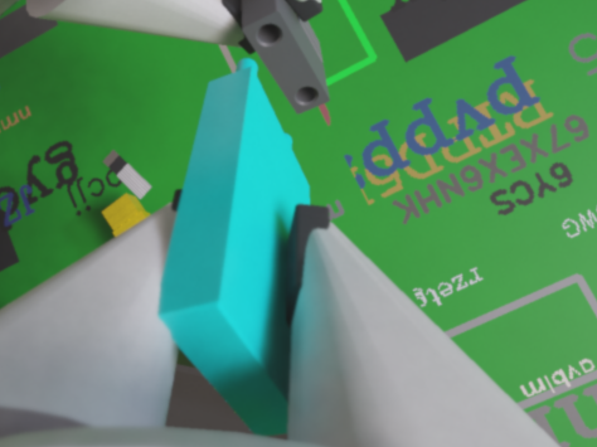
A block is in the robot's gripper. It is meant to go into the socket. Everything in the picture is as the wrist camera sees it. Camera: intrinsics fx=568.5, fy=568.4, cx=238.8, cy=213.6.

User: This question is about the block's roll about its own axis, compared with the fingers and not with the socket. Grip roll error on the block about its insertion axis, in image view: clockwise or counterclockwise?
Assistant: counterclockwise
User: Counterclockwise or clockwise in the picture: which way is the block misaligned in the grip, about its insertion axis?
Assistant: counterclockwise
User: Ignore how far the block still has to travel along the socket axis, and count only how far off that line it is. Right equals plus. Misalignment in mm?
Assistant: -6 mm
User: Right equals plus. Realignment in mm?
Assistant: 6 mm
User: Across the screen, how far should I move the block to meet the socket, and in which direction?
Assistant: 6 mm to the right
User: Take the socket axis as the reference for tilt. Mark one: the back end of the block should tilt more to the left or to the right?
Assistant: right
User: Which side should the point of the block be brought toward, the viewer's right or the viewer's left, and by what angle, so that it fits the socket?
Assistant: The viewer's left, 5°
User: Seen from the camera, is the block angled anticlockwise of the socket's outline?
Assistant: No
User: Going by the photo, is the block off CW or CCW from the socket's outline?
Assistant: It's off 5° CW.
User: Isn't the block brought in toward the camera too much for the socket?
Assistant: No
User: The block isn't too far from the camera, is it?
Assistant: Yes, it is.
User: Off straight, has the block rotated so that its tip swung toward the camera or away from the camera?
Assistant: Away from the camera
